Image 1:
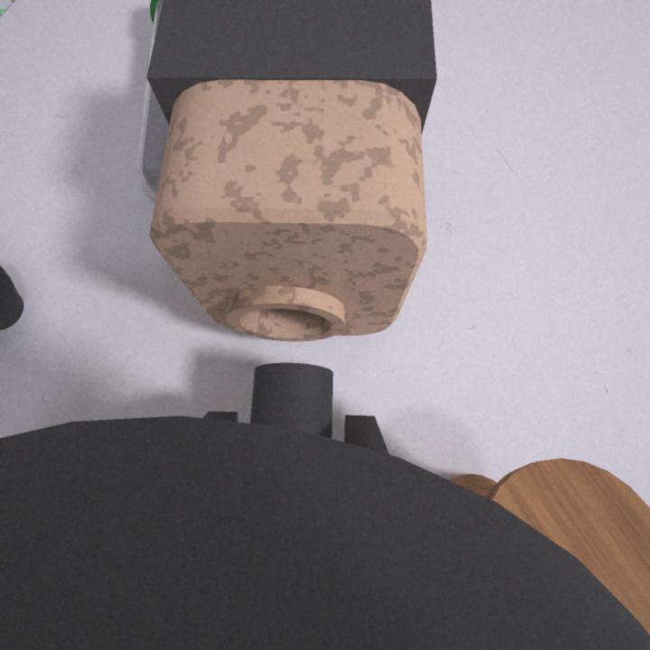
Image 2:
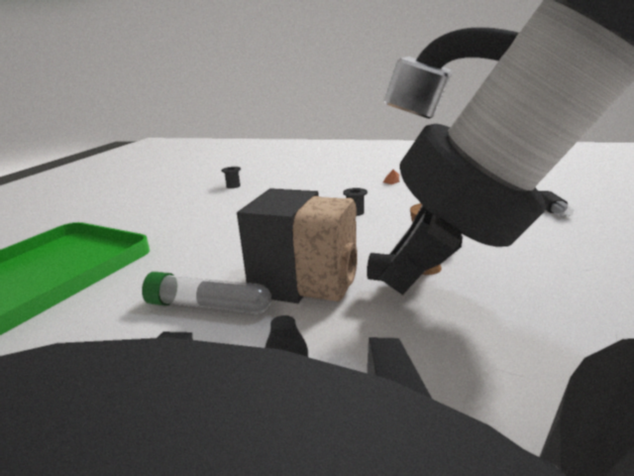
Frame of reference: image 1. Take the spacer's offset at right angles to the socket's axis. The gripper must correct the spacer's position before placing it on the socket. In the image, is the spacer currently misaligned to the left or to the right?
To the right

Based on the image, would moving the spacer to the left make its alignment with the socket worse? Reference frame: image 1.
No

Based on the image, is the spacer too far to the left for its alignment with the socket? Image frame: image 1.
No
